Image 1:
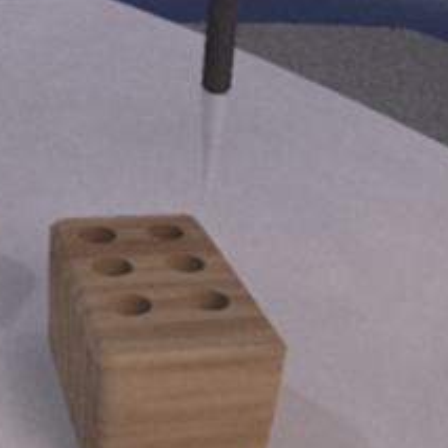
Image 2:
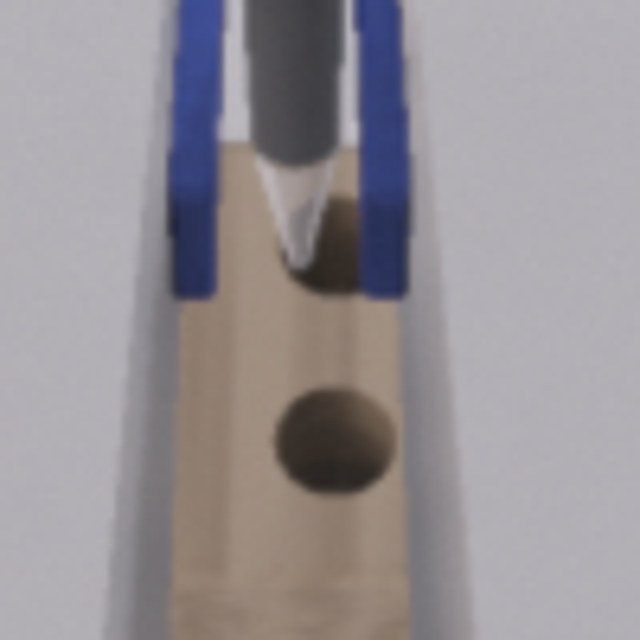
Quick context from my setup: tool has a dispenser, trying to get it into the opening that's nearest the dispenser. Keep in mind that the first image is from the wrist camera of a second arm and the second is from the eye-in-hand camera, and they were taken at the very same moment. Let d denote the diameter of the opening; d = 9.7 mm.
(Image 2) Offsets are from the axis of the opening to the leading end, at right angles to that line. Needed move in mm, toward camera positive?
4.3 mm
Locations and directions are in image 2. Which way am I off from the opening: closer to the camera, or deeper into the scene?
Deeper into the scene.
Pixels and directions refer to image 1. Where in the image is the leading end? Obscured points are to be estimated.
(205, 189)
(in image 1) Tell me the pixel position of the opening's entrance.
(207, 299)
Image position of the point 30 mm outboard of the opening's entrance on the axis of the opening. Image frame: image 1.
(223, 169)
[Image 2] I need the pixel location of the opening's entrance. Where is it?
(335, 441)
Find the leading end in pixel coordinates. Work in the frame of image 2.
(299, 262)
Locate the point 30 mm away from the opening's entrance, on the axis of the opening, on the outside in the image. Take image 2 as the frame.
(341, 301)
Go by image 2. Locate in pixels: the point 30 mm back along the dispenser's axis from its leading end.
(294, 58)
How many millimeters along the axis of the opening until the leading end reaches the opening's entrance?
26.9 mm
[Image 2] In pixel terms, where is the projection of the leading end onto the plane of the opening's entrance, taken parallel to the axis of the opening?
(299, 391)
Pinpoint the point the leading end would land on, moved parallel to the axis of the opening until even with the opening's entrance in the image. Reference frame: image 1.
(193, 307)
